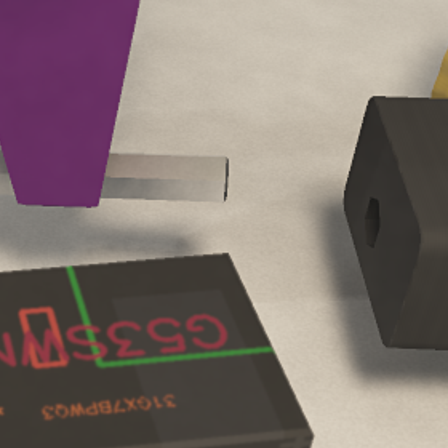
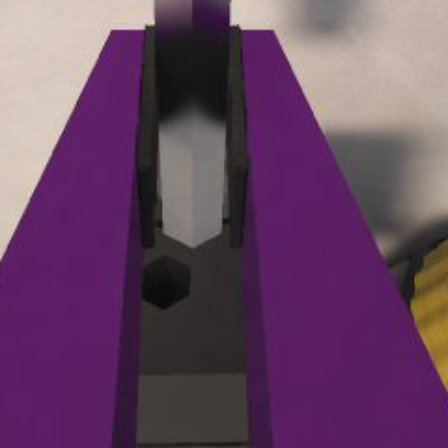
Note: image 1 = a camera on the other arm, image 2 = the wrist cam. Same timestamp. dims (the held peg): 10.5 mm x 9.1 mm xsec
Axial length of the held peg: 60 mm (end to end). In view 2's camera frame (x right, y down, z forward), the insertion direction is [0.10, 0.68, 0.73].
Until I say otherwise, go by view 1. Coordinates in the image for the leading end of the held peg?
(227, 178)

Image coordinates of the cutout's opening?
(372, 222)

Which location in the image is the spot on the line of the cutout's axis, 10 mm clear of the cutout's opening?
(321, 220)

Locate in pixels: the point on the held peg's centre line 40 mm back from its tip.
(32, 172)

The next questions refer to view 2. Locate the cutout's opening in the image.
(164, 281)

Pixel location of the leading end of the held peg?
(192, 220)

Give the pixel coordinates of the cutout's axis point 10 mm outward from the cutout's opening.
(157, 256)

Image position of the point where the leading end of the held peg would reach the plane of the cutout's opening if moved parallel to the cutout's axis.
(207, 298)

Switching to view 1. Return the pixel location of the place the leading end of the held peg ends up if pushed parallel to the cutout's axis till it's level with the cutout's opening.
(368, 184)

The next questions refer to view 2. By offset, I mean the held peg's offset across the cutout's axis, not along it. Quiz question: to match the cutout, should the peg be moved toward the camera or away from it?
Away from it

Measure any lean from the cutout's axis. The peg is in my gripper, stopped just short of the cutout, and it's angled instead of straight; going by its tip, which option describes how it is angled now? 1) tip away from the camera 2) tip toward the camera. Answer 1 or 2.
2

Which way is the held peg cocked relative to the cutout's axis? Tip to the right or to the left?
Left

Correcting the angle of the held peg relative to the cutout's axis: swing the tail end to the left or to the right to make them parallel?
Left
